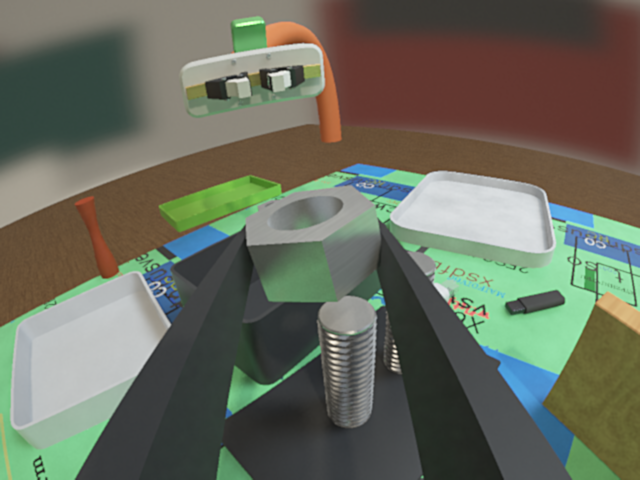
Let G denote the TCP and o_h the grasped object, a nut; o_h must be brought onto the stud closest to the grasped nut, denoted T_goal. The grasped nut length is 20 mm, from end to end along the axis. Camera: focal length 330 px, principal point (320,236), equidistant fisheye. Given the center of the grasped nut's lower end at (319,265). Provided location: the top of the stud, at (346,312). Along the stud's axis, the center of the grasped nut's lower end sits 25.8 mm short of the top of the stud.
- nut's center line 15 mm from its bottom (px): (309,226)
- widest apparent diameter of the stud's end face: 55 px
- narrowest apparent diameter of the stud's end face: 35 px
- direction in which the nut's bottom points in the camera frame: [0.23, 0.87, 0.44]
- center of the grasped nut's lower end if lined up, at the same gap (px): (344,256)
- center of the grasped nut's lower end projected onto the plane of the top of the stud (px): (325,322)
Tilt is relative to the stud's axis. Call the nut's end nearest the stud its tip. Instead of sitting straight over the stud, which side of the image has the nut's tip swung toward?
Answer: Right
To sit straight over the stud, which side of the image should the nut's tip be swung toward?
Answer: Left
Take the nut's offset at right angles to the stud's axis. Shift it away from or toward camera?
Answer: Away
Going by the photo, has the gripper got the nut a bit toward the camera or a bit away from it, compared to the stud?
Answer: A bit toward the camera, 5 mm.
